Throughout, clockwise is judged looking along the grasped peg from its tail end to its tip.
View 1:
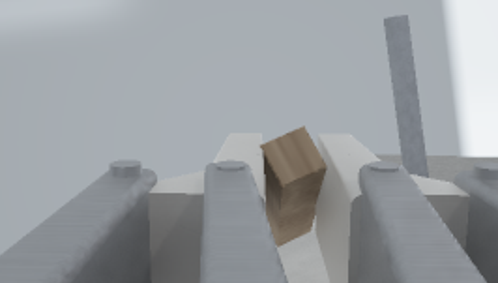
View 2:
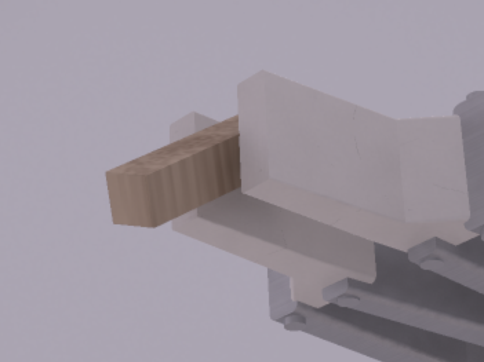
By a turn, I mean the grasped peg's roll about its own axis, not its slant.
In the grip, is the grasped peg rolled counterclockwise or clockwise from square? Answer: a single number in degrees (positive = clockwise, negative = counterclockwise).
-26
